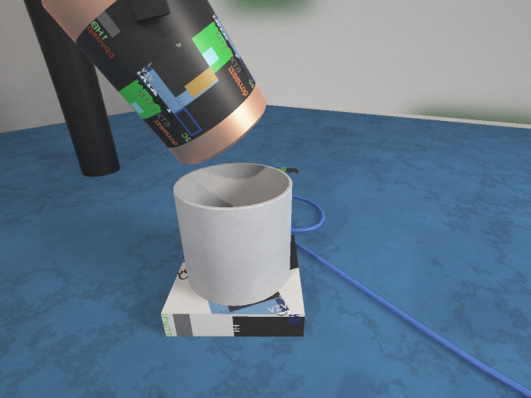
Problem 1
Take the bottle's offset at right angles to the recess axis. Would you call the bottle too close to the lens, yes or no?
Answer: No
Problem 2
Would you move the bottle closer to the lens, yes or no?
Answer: Yes
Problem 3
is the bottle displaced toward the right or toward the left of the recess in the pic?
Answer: toward the left
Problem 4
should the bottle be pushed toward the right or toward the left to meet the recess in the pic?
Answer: toward the right
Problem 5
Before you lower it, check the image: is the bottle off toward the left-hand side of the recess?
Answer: Yes
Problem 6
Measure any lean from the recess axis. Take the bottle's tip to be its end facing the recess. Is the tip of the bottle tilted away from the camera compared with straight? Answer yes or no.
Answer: yes
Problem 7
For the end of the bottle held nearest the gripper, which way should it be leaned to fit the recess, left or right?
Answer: right
